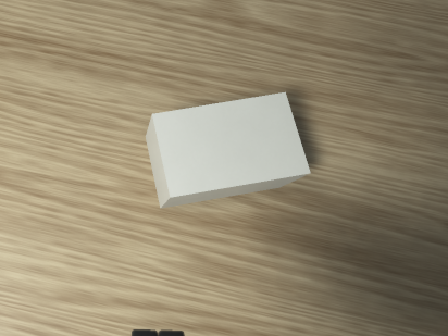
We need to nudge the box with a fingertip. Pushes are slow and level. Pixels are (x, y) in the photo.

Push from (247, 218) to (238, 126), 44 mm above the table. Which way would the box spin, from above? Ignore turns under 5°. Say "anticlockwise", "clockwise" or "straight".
anticlockwise
